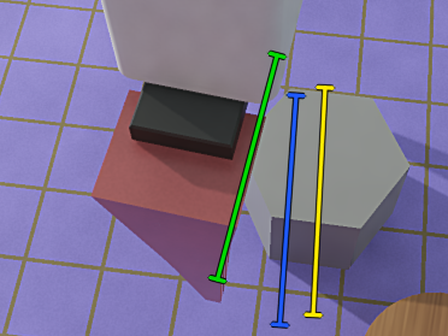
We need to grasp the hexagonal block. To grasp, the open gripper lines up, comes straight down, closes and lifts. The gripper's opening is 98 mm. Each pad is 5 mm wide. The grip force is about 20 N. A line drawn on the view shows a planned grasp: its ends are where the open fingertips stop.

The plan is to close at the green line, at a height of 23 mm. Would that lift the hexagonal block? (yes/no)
no
